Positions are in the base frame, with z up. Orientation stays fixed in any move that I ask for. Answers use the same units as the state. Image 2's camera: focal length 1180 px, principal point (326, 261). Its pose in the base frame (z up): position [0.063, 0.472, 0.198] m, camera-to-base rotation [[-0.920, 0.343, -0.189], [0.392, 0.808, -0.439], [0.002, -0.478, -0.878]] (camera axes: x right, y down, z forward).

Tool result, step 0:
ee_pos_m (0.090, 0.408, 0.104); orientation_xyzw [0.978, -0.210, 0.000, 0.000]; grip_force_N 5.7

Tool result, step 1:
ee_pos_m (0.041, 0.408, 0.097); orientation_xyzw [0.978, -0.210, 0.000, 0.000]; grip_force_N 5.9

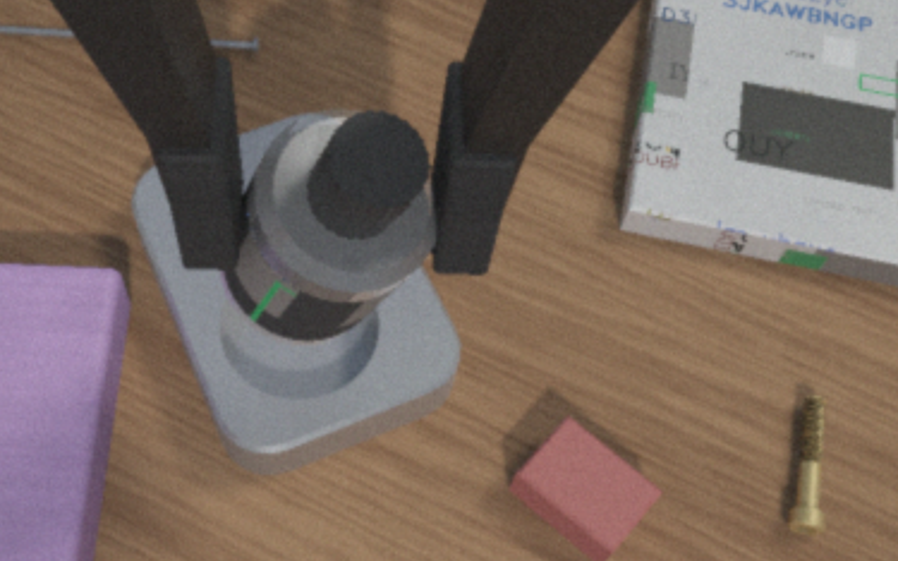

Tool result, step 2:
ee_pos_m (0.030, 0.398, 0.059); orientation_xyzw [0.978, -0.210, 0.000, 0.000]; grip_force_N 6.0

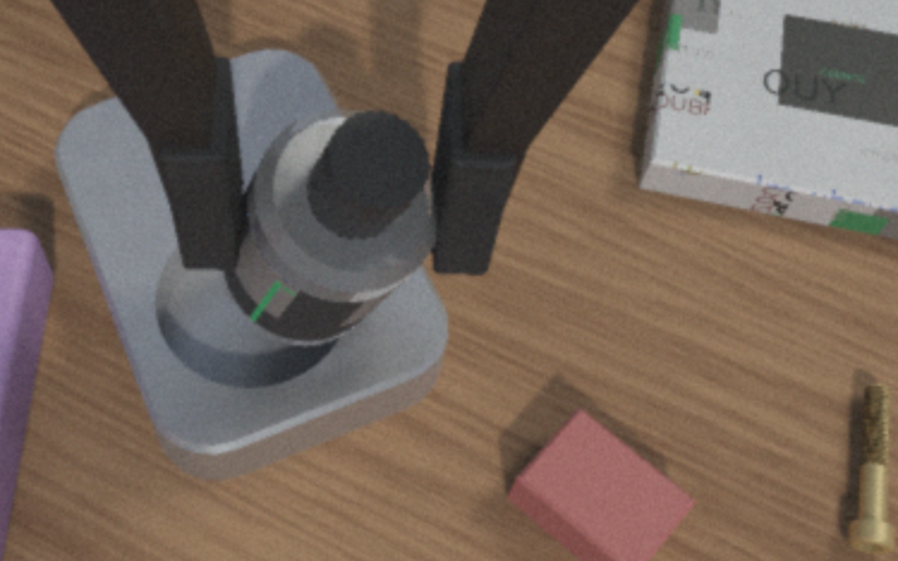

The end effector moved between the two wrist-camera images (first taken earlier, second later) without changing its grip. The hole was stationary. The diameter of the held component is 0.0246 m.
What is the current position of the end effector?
(0.030, 0.398, 0.059)
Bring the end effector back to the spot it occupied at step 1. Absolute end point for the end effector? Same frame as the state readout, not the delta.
(0.041, 0.408, 0.097)
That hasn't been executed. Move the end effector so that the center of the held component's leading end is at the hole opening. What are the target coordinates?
(0.037, 0.398, 0.055)
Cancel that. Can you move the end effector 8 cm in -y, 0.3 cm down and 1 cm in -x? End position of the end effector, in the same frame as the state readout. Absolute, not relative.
(0.020, 0.318, 0.056)
